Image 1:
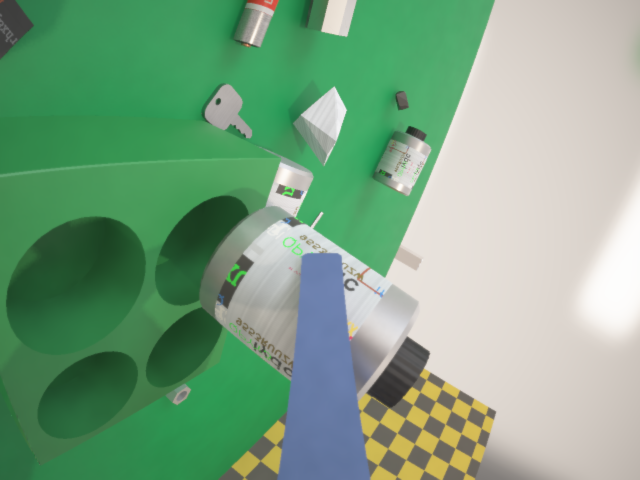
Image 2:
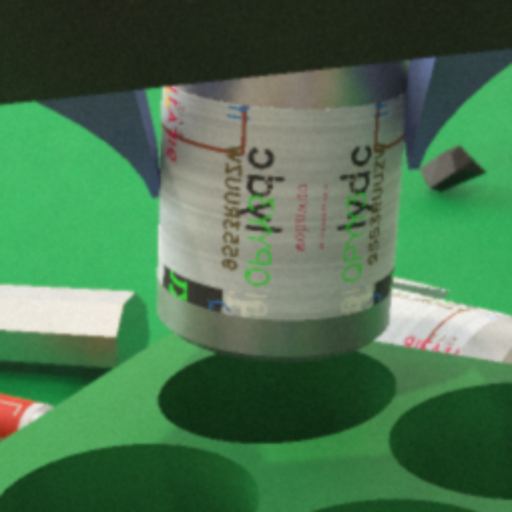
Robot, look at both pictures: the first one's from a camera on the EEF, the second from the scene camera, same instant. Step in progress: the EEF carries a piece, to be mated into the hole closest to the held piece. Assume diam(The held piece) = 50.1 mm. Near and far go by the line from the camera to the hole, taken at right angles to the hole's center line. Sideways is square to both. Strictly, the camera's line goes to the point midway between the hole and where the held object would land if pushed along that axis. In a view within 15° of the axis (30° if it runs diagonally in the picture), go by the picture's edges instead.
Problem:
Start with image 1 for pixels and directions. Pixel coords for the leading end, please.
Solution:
(242, 257)

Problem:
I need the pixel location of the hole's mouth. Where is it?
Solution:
(206, 253)

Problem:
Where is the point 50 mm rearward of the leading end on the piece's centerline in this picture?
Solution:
(345, 335)

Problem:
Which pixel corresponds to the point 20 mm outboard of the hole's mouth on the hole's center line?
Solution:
(241, 279)

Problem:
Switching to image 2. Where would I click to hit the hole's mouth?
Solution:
(276, 389)

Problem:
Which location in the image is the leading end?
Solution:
(273, 319)

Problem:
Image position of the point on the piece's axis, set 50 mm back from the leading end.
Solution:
(284, 92)

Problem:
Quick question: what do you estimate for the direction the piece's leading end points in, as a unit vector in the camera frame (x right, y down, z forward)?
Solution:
[-0.04, 0.94, 0.34]

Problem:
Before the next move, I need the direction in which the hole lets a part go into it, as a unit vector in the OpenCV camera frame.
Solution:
[0.08, 0.93, 0.35]

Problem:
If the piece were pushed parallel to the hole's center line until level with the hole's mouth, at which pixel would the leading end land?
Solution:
(277, 375)

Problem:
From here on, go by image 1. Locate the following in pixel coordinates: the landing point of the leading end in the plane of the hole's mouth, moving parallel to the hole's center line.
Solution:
(219, 241)

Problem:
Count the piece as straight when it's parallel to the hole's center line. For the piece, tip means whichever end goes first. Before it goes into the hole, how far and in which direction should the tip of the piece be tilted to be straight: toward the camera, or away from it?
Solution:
6° away from the camera

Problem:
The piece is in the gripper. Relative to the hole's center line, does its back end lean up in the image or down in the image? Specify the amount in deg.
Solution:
down, 2°

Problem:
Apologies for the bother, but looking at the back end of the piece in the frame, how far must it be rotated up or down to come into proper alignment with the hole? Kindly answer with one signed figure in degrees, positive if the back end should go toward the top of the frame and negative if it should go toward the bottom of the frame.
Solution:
+2°

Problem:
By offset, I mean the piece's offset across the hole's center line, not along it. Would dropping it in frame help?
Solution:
Yes

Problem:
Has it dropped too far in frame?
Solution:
No

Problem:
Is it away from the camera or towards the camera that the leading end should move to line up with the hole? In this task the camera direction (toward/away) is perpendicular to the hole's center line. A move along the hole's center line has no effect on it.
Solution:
towards

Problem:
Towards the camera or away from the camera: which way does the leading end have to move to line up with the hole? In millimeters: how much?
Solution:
towards, 3 mm

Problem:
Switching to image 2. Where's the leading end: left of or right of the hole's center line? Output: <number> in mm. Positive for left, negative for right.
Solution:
0

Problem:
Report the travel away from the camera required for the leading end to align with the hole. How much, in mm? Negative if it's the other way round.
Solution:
-8

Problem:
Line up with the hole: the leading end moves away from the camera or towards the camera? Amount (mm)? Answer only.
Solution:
towards, 8 mm

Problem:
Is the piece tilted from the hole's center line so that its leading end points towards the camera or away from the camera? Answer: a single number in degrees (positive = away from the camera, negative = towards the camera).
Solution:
0
